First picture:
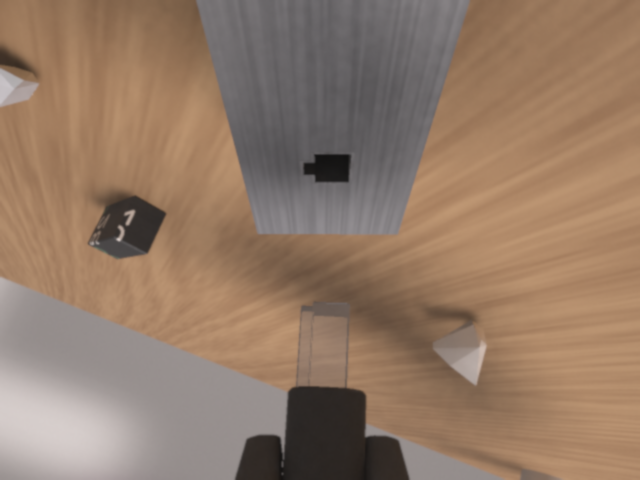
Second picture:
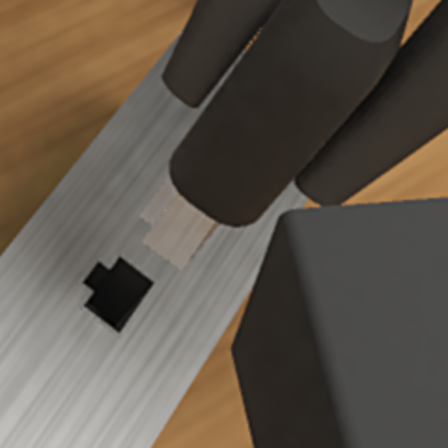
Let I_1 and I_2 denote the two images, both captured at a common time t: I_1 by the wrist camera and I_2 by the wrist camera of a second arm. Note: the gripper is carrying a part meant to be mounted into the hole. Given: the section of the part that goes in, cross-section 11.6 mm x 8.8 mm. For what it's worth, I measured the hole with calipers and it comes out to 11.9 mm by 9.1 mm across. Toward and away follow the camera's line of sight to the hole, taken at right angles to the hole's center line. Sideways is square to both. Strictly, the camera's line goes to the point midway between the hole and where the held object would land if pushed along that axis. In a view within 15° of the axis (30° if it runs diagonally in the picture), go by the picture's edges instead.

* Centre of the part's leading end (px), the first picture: (330, 309)
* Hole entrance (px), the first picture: (332, 168)
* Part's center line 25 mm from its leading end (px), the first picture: (324, 451)
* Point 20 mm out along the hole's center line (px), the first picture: (332, 266)
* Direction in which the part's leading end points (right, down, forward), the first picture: [0.05, -0.94, 0.34]
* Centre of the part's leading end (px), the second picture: (180, 229)
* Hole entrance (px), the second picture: (119, 294)
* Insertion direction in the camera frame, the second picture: [-0.33, 0.46, 0.82]
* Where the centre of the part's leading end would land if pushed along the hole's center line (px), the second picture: (102, 316)
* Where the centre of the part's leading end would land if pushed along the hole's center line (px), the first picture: (331, 180)
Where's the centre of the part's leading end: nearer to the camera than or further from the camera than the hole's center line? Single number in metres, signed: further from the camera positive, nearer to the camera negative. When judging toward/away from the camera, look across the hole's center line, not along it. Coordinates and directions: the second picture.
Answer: -0.0052
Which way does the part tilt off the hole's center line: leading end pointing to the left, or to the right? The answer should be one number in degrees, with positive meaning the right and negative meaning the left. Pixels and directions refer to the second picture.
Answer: 2
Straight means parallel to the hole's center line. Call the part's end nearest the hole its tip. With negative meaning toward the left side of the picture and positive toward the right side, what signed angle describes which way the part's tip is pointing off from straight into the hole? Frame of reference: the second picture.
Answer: +2°
